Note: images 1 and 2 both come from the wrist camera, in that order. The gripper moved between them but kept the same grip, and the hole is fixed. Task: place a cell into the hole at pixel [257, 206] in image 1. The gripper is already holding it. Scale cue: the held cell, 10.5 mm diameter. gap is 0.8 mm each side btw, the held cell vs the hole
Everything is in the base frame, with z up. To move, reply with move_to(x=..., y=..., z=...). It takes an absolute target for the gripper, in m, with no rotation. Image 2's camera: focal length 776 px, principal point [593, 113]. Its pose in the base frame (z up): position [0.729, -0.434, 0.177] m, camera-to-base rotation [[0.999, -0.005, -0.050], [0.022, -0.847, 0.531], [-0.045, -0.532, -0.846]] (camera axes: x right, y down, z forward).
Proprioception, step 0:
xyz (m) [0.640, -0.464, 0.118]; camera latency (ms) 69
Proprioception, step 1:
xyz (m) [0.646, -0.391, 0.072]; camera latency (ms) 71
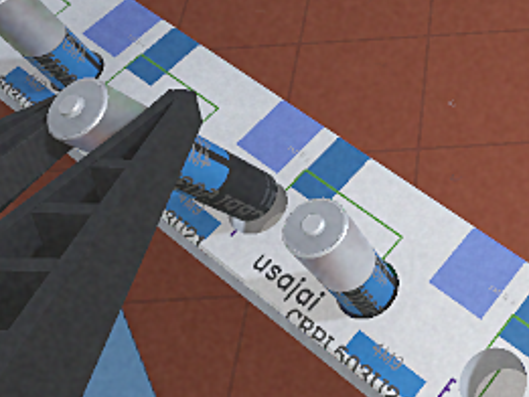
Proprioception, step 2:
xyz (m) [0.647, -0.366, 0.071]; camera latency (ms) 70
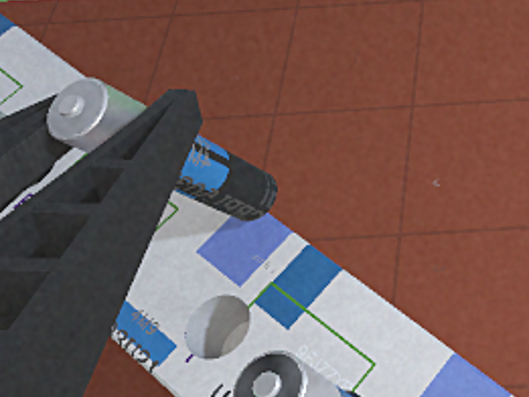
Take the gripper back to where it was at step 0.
move_to(x=0.640, y=-0.464, z=0.118)
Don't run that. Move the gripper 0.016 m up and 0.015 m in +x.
move_to(x=0.662, y=-0.366, z=0.087)
